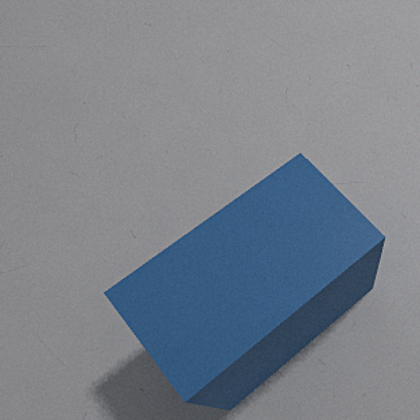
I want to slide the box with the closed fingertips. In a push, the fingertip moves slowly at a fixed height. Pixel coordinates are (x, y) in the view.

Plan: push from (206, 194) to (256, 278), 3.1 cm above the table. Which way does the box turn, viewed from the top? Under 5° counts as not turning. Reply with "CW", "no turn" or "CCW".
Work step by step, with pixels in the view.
In the view, it goes mostly down.
The center of mass is at (263, 290).
The push's line passes through the center of mass.
Pushing down, through the center of mass, slides it with almost no turn.
Answer: no turn
